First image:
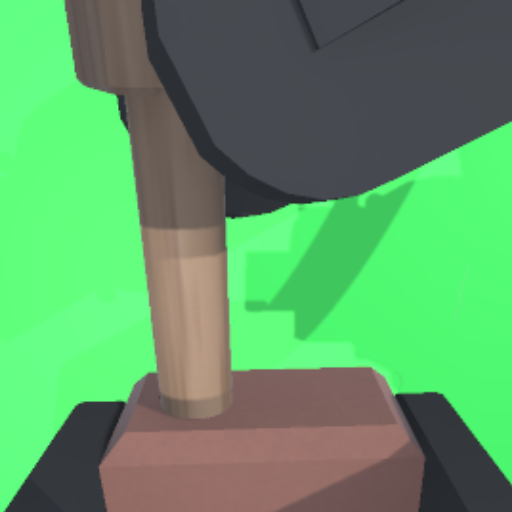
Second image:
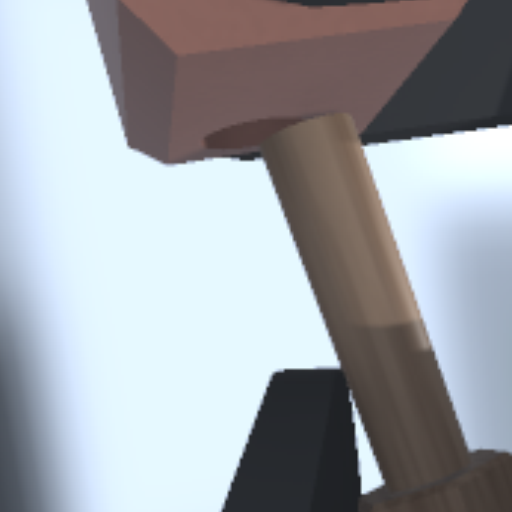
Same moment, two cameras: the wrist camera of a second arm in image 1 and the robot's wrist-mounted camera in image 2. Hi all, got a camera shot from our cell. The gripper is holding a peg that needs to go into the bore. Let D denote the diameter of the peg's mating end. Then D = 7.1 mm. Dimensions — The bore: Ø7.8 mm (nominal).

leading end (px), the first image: (196, 400)
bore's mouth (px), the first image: (195, 391)
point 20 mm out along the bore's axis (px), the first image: (176, 181)
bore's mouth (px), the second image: (255, 133)
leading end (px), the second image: (305, 132)
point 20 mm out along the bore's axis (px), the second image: (326, 409)
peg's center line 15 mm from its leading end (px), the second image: (378, 333)
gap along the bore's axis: 1 mm
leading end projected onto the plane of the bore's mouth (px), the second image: (303, 124)
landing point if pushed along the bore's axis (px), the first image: (197, 405)

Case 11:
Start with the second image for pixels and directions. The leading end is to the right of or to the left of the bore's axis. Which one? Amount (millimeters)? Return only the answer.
right, 4 mm

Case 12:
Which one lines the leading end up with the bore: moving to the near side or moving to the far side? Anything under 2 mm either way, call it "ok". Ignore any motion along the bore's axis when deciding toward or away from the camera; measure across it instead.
ok

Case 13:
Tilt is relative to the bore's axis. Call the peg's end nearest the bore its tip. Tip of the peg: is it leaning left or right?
Left.

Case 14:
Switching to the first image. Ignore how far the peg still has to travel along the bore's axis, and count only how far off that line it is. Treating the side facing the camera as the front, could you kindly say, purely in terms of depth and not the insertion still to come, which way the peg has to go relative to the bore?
Toward the back

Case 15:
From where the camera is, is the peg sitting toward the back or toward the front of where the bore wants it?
front
